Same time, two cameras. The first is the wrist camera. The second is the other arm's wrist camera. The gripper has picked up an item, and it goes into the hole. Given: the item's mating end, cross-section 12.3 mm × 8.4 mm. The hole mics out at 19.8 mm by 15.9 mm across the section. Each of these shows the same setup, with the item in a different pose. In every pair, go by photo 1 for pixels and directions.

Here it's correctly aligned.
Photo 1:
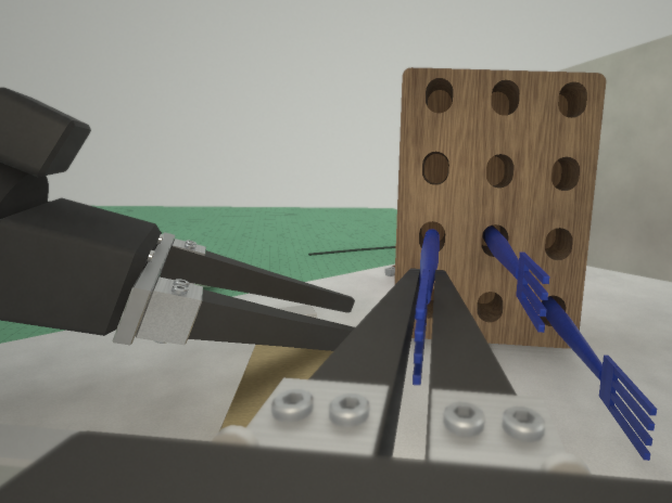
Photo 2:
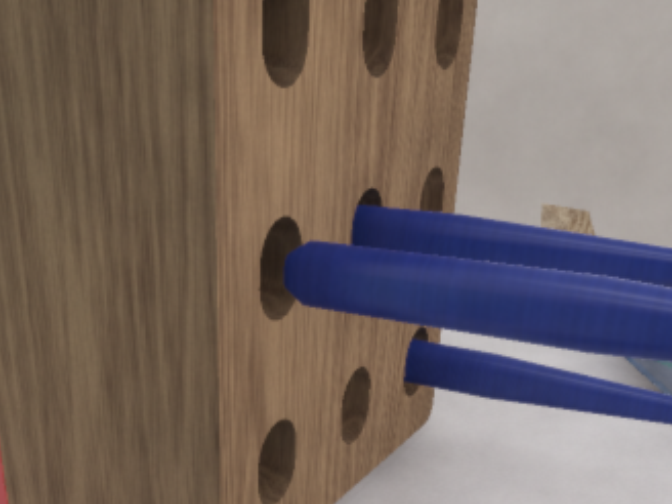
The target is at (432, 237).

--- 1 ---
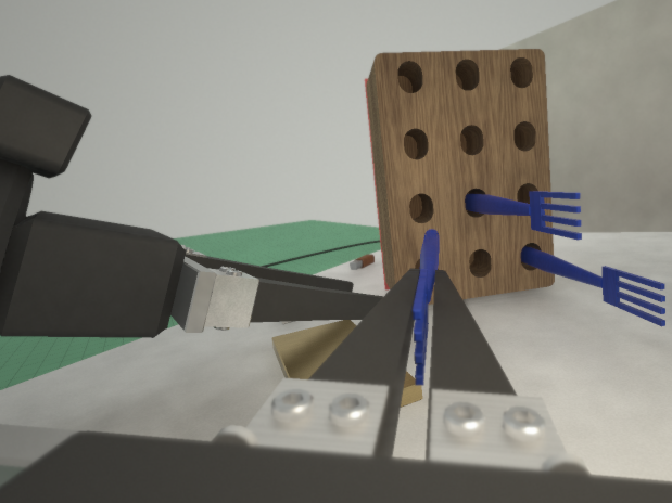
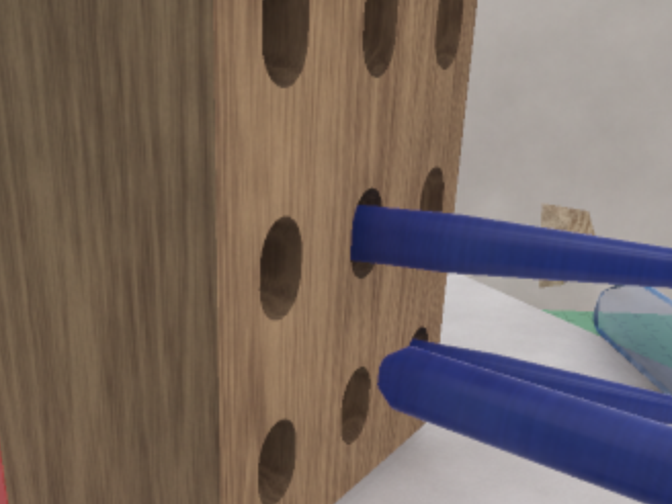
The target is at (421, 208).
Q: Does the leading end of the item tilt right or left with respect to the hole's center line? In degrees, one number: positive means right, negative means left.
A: 15
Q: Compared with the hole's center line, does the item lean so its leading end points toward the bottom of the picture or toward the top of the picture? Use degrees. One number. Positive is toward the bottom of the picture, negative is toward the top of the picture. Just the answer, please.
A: -2
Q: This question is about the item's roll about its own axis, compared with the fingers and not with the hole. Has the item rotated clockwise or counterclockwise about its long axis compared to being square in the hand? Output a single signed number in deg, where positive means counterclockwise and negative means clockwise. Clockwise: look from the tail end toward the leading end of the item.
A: 4
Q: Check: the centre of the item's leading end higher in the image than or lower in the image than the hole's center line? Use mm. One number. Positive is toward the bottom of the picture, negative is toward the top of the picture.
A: 16
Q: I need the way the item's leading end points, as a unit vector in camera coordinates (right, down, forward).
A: [0.07, -0.14, 0.99]

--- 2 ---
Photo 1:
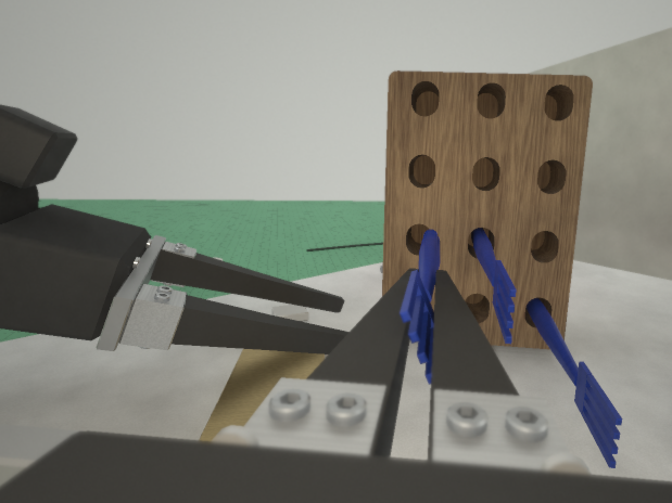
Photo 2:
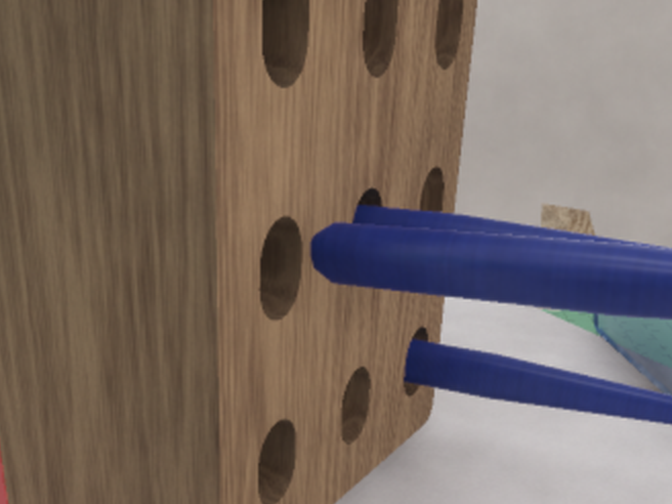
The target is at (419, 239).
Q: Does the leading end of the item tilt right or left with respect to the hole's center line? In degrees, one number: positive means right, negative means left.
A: -1
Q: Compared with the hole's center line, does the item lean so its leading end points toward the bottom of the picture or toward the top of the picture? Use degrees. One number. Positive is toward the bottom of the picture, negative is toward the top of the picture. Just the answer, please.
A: 1
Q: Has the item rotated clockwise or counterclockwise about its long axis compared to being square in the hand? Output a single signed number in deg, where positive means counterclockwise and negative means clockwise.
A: 24
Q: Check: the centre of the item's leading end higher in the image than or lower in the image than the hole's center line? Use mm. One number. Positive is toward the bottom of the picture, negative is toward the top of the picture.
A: -2
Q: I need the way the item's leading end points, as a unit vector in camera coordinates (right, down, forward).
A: [0.07, -0.14, 0.99]

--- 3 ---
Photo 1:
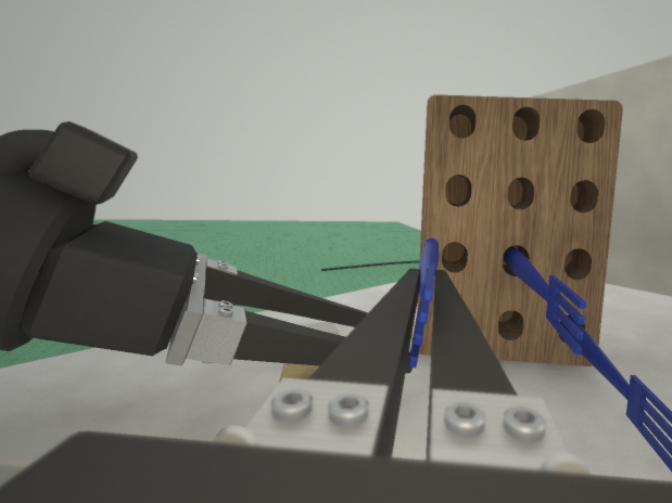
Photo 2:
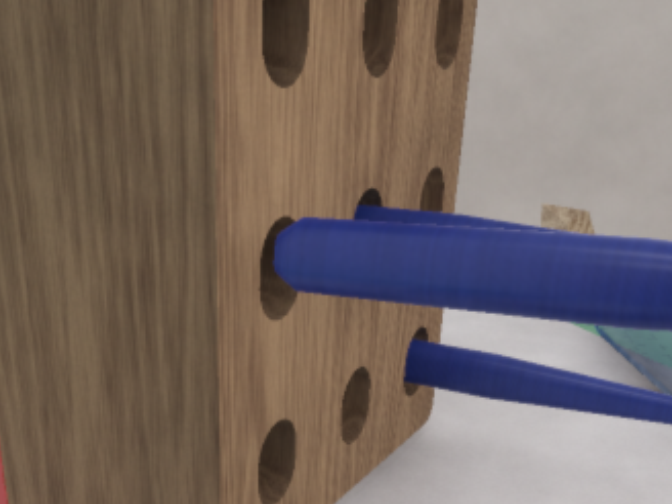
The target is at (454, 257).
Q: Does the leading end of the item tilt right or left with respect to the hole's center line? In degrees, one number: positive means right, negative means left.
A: 0
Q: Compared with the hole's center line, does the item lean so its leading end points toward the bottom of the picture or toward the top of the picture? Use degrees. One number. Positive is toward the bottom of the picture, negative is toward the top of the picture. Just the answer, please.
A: 2
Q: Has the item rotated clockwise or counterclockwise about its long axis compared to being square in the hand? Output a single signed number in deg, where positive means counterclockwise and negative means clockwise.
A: -10
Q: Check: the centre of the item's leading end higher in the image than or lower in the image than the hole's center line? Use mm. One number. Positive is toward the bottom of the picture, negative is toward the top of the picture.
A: -8
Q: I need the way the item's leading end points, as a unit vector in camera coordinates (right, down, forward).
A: [0.06, -0.07, 1.00]

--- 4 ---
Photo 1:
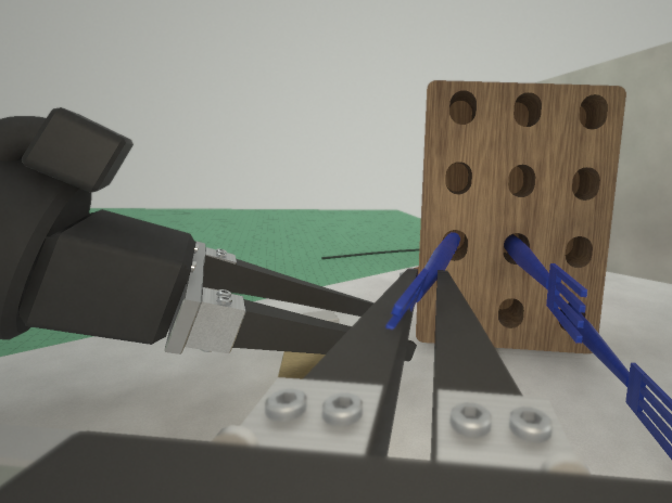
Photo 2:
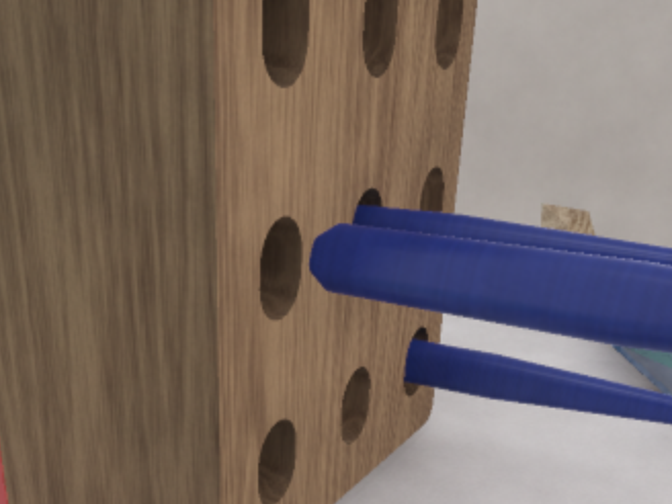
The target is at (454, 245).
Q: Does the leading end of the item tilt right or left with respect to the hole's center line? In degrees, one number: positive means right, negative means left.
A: 8
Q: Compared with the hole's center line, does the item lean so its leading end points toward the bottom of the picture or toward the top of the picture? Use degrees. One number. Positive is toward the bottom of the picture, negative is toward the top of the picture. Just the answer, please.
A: 1
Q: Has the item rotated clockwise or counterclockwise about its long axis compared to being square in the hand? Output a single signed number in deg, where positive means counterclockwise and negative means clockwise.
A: -19
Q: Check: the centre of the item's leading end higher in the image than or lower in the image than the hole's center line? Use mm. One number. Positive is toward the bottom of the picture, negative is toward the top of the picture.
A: -4
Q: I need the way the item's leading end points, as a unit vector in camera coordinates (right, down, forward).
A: [0.20, -0.12, 0.97]
